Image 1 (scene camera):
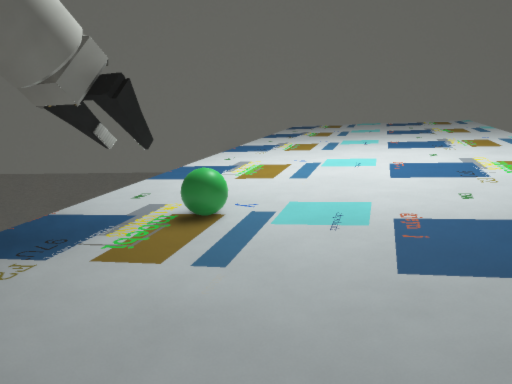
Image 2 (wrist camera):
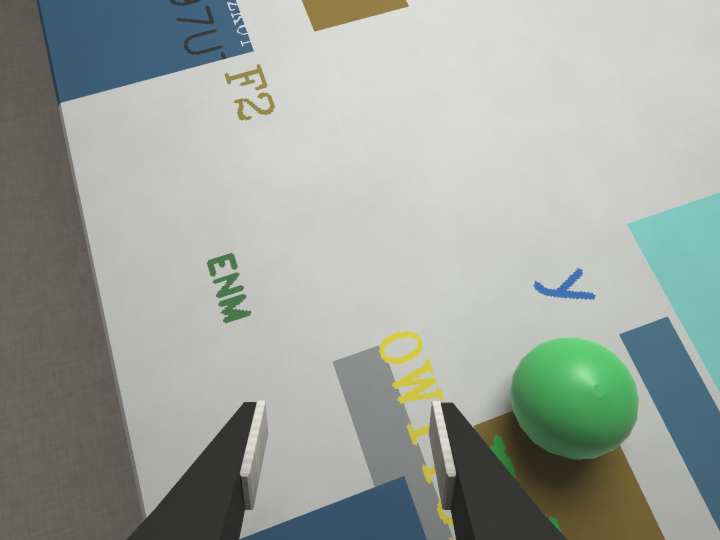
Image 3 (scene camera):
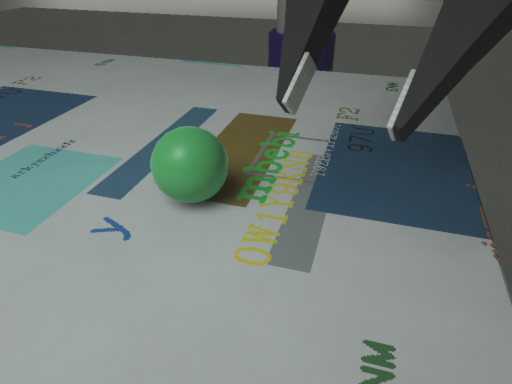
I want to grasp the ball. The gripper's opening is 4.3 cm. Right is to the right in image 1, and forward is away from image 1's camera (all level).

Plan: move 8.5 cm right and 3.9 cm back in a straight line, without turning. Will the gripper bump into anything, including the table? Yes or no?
No
